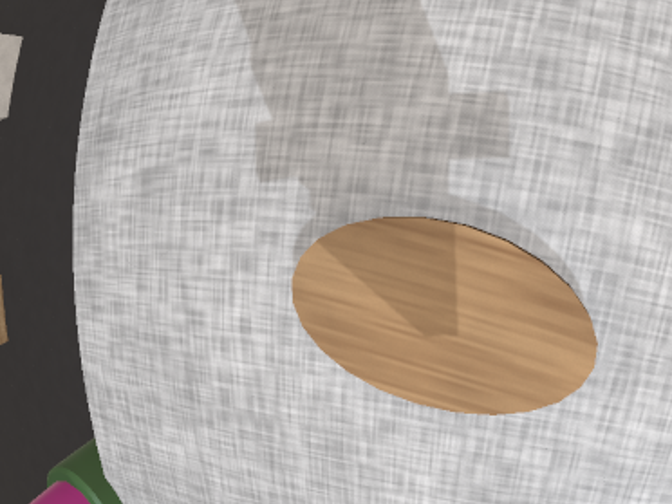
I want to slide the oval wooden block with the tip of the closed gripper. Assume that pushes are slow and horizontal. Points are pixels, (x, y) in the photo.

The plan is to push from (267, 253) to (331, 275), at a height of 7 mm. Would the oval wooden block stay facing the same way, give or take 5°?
Yes
